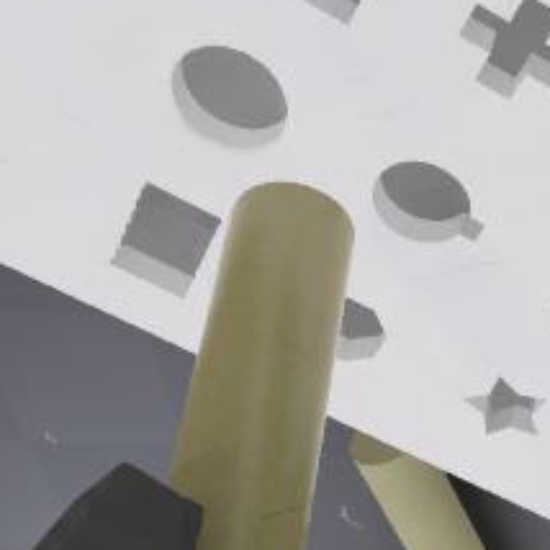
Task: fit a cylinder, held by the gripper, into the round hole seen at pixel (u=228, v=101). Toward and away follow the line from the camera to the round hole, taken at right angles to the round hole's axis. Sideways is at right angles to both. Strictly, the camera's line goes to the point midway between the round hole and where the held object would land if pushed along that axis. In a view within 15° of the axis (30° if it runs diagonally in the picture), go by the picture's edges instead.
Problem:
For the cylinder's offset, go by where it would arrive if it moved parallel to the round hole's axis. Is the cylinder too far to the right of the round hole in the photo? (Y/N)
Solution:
Y

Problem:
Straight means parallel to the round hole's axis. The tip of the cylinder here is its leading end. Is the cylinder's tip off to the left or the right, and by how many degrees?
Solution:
The left, 7°

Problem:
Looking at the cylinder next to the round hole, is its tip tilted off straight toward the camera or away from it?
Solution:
Its tip is tilted off toward the camera.

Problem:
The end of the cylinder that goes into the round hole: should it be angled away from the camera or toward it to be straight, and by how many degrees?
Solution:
Away from the camera, 3°
